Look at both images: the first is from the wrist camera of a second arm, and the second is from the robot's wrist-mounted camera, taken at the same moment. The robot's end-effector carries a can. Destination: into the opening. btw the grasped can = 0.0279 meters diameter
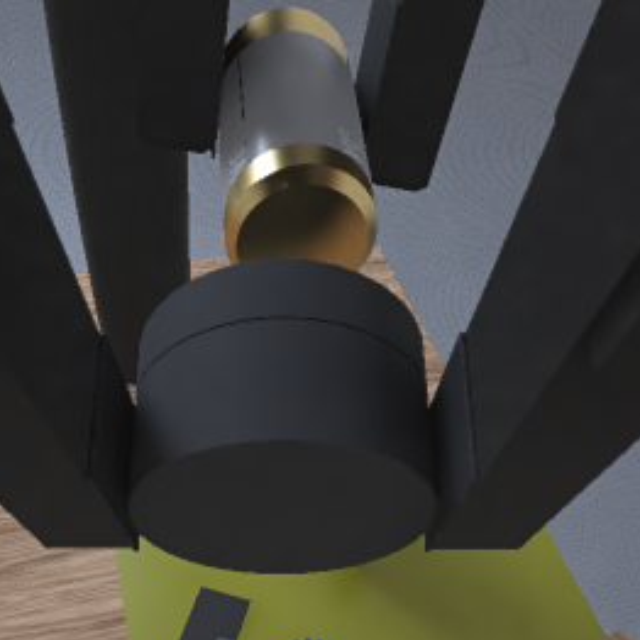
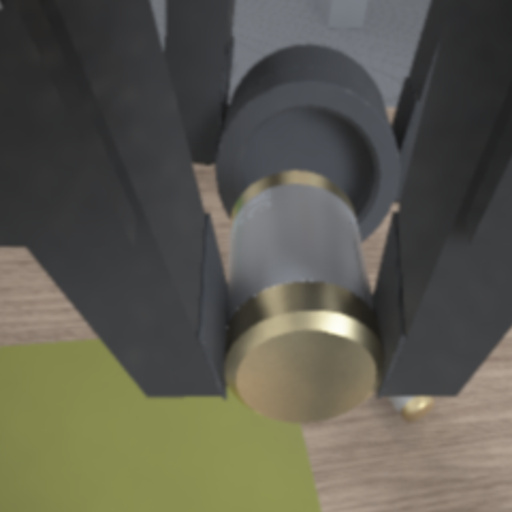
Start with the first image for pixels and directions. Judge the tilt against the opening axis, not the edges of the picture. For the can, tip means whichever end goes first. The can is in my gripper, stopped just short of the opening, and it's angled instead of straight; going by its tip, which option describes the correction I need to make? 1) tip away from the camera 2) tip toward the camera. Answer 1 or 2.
1

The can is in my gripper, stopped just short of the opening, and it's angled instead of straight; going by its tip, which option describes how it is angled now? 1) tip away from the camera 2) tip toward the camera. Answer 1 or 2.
2

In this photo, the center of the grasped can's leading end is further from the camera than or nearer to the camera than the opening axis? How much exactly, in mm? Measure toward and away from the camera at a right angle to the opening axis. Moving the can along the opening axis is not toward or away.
1.3 mm nearer

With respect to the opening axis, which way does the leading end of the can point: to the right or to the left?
right

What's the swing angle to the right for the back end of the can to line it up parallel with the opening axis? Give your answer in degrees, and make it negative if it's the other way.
4
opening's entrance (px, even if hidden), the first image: [281, 368]
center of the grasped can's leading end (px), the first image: [301, 246]
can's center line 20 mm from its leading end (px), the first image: [293, 170]
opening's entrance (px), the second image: [307, 182]
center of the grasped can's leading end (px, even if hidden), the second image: [292, 225]
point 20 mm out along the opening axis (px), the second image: [308, 222]
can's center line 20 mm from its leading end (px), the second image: [297, 282]
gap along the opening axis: 25.2 mm
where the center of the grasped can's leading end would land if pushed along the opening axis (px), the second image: [293, 174]
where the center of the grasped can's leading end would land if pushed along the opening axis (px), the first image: [304, 362]

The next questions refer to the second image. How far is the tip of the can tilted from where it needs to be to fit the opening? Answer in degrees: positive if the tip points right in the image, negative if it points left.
-3°
